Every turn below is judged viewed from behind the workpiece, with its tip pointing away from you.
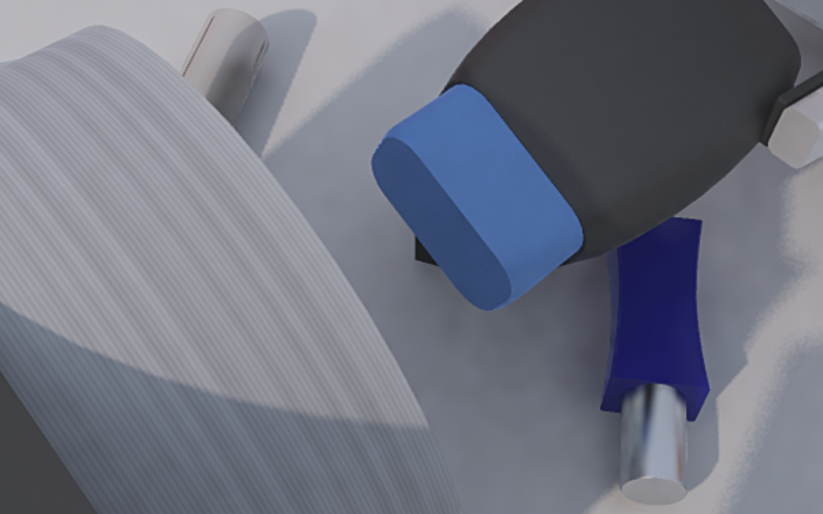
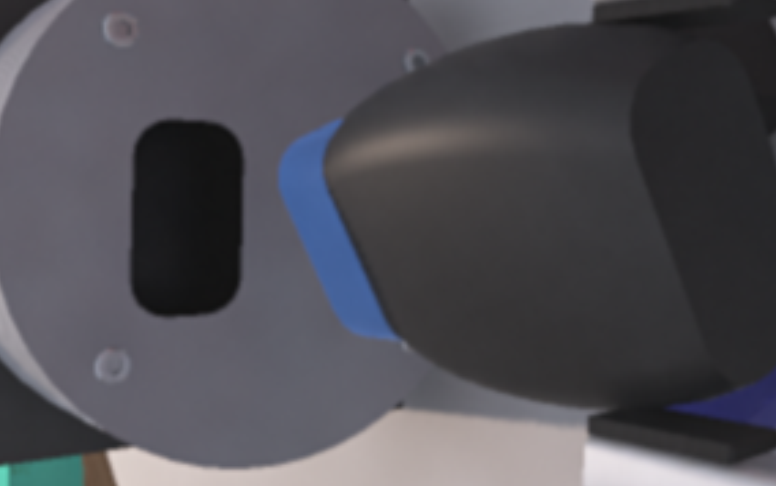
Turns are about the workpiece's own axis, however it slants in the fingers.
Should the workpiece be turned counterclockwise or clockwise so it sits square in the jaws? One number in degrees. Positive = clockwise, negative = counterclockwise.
26
